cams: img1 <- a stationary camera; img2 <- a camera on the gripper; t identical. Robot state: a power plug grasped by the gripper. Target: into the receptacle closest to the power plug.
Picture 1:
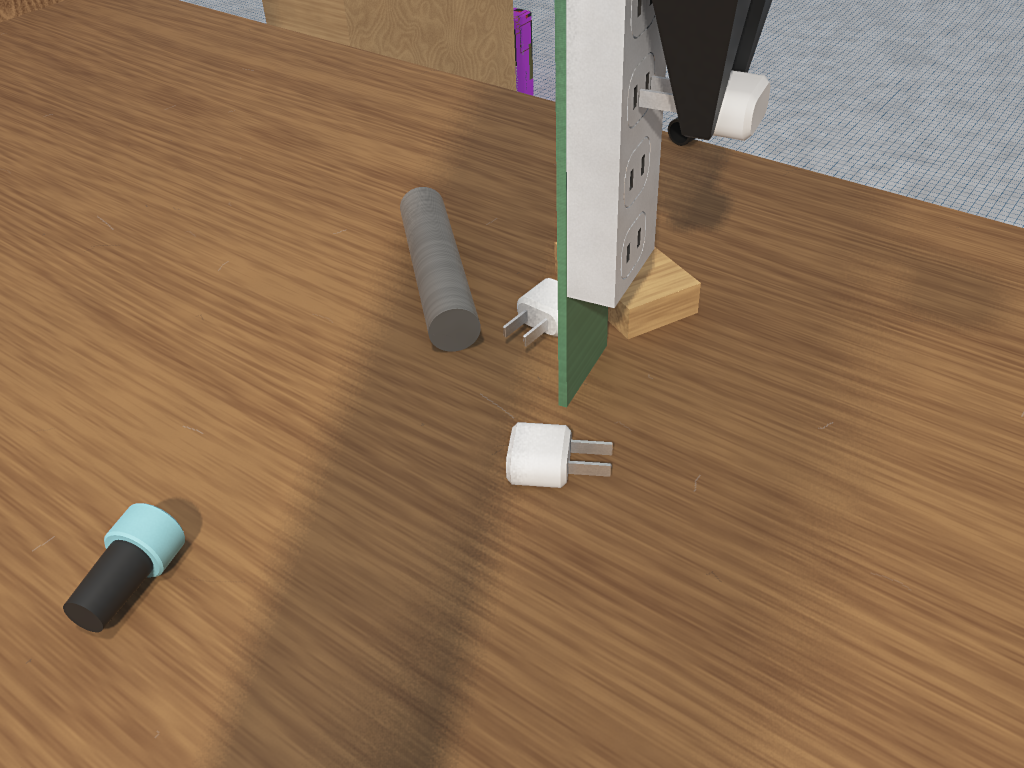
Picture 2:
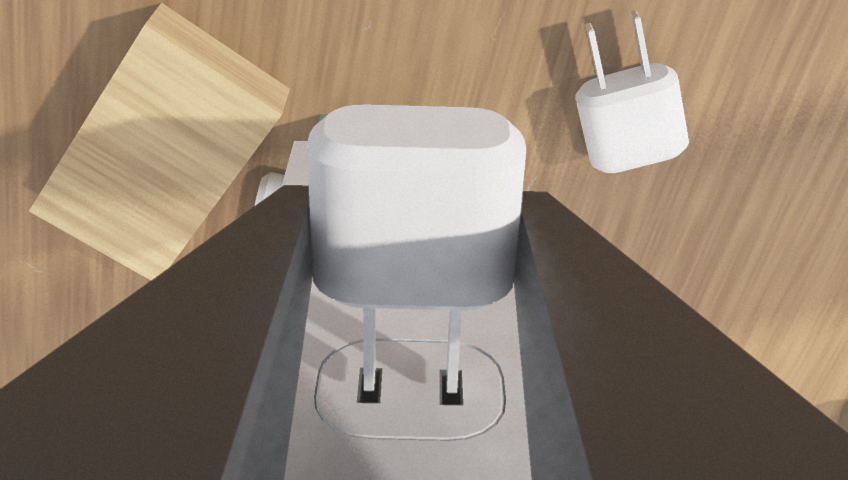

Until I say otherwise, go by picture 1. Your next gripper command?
It's lined up and straight, so push it straight in.
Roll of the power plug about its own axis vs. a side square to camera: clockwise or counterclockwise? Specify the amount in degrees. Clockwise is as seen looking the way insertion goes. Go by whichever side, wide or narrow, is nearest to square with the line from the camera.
counterclockwise, 25°
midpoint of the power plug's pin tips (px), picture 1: (644, 90)
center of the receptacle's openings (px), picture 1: (641, 90)
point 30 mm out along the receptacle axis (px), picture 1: (720, 102)
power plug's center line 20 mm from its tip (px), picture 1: (697, 98)
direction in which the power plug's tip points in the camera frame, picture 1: [-0.90, -0.25, 0.36]
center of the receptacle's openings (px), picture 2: (410, 386)
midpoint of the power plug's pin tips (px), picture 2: (410, 379)
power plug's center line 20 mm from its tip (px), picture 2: (413, 272)
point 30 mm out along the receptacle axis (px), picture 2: (414, 221)
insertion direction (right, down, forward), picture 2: [-0.03, 0.85, 0.53]
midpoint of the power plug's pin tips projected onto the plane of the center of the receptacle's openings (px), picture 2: (410, 386)
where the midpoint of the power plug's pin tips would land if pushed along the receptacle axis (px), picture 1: (641, 90)
